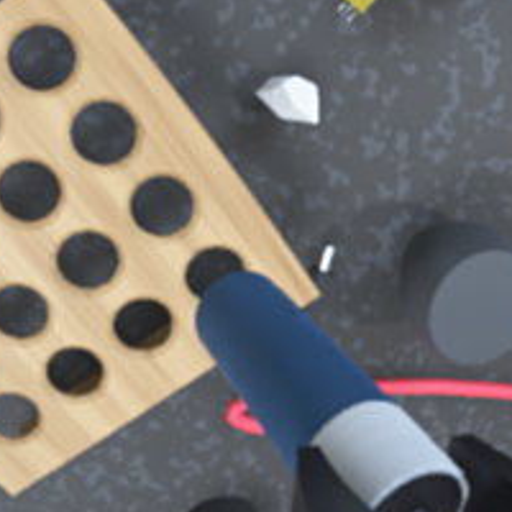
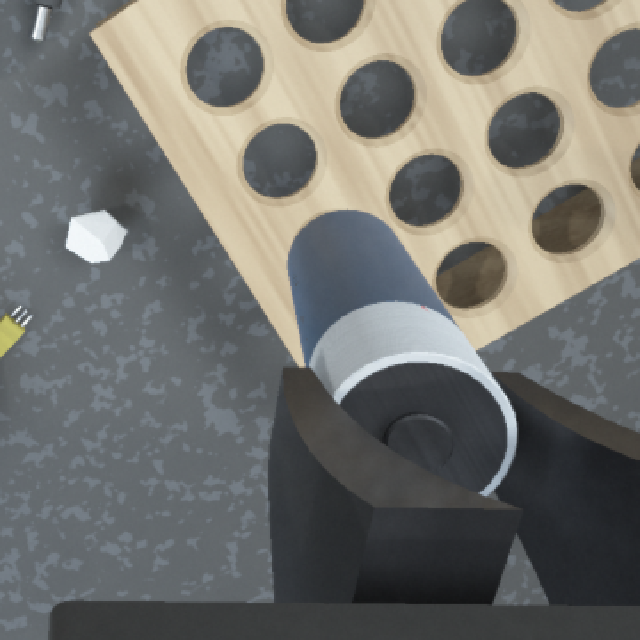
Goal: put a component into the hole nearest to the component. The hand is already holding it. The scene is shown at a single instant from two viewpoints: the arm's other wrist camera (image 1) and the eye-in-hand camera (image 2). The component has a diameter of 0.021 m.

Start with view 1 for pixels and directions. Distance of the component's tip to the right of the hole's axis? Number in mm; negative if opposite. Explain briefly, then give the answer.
Tip at (238, 313), hole at (162, 208)
Gap along the axis ≈ 83.5 mm
Pushed straight in, it lands at (194, 201)
Its miss has a component of 32.1 px right
Scale that way ≈ 3.07 px/mm
Offset = 32.1 / 3.07 = 10.5 mm
Final answer: 10.5
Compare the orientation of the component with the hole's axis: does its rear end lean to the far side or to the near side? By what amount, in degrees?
5 degrees to the far side
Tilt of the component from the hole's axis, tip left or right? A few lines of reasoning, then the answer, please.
Tip at (238, 313)
50 mm back along its center line: (349, 446)
If it were straight, that would be at (289, 449)
The difference has a component of 60.5 px right
At about 6.04 px/mm, that's 60.5 / 6.04 = 10.0 mm
Its rear end leans asin(10.0 / 50) = 12° that way, so its tip points left
Final answer: left
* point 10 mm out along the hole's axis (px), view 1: (165, 218)
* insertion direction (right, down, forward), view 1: [-0.03, -0.49, 0.87]
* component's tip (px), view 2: (344, 263)
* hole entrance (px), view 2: (282, 163)
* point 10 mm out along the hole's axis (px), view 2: (292, 170)
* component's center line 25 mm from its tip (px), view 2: (362, 307)
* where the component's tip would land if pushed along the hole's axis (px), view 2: (244, 169)
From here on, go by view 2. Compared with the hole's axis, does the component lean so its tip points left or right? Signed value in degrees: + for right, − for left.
12
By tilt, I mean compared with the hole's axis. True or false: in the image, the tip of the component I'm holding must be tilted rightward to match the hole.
False
